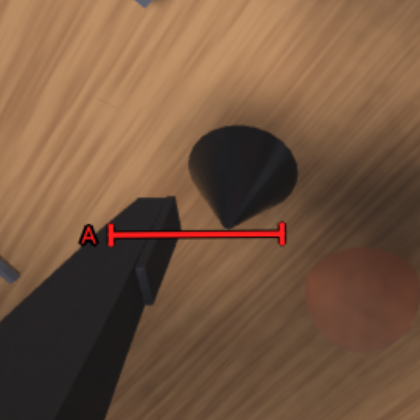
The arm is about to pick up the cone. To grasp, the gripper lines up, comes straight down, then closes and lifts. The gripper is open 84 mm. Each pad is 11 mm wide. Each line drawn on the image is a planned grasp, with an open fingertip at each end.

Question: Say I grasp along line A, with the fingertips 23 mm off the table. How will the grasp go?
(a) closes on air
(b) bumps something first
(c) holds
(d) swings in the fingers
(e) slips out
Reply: a
